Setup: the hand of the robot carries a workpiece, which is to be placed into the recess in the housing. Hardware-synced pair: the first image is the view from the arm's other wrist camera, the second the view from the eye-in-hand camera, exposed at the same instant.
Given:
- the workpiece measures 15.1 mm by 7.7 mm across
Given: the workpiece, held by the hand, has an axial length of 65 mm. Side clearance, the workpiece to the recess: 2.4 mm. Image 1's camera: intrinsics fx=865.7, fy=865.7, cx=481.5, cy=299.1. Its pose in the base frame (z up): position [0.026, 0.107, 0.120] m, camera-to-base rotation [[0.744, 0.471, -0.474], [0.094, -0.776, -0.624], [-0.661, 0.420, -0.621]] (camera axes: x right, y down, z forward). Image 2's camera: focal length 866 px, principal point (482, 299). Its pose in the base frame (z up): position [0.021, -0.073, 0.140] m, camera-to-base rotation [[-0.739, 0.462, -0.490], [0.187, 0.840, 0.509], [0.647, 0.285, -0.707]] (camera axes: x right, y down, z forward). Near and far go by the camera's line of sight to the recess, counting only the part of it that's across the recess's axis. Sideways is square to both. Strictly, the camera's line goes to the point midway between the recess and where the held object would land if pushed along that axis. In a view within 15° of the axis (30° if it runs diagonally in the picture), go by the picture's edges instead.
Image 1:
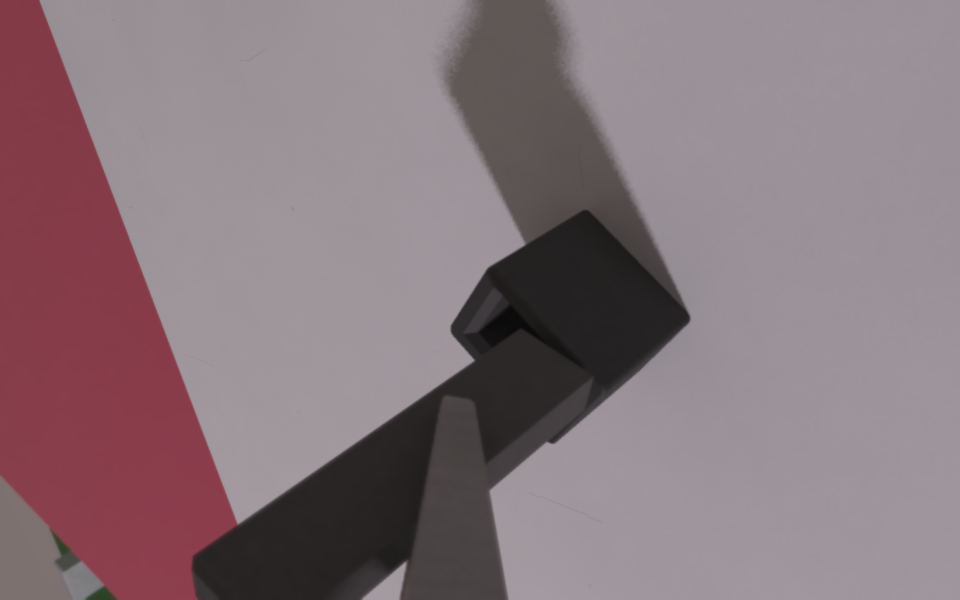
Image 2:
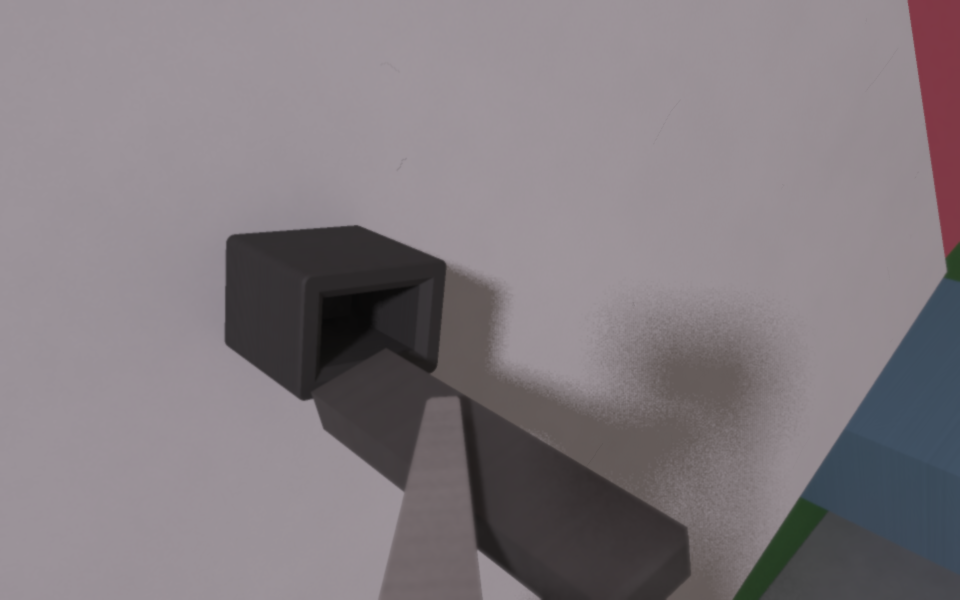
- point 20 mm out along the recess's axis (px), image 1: (442, 416)
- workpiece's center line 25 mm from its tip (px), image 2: (443, 448)
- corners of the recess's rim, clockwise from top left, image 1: (497, 299), (574, 384), (543, 417), (471, 336)
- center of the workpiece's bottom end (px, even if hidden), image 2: (352, 386)
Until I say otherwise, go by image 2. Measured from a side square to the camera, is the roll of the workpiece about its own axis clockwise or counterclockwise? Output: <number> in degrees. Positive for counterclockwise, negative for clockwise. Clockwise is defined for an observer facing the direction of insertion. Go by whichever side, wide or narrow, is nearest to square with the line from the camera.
-31.0
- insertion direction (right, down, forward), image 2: [-0.65, -0.28, 0.71]
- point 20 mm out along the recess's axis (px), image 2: (448, 368)
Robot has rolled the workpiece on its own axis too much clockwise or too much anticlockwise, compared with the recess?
anticlockwise
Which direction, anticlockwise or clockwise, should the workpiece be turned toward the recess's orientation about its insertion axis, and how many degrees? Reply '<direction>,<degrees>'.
clockwise,20.5
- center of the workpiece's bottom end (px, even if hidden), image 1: (555, 366)
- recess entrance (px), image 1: (520, 359)
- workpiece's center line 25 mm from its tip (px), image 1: (453, 444)
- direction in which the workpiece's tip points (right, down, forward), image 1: [0.66, -0.41, 0.63]
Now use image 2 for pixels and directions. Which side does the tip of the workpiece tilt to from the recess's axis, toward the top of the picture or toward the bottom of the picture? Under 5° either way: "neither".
neither
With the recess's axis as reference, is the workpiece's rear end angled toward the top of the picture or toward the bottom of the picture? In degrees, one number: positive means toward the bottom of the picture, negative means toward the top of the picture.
0.6
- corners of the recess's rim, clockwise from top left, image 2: (327, 300), (425, 287), (419, 353), (324, 372)
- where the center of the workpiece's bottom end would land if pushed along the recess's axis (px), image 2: (344, 381)
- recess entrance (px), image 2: (376, 328)
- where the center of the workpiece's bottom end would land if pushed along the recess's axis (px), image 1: (564, 359)
